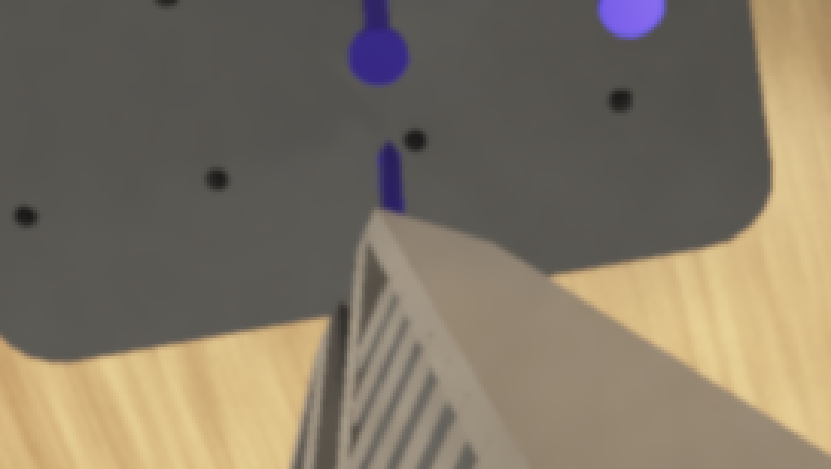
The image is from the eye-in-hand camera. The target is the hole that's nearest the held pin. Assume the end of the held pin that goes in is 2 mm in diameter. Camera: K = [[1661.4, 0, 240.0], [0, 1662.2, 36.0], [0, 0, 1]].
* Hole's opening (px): [415, 140]
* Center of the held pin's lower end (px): [388, 140]
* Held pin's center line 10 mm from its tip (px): [391, 197]
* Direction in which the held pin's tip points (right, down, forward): [0.05, -0.43, 0.90]
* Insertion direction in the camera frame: [0.05, -0.38, 0.92]
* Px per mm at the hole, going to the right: 11.1
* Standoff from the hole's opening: 0.9 mm
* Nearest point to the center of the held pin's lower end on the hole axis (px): [415, 145]
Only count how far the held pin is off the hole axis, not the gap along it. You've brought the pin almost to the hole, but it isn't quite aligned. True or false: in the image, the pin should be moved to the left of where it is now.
False
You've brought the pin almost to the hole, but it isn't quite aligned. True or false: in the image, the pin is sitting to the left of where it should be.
True
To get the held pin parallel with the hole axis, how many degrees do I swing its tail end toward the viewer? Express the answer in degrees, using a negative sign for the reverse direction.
3
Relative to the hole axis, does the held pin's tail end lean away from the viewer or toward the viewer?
Away
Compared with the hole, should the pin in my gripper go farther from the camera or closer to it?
It should go farther from the camera.
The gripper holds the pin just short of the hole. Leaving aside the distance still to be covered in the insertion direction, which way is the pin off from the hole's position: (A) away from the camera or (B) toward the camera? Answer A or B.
B
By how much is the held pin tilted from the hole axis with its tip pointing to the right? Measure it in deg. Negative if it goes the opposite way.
0
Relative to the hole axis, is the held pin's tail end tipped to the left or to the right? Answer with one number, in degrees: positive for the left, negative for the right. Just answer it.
0
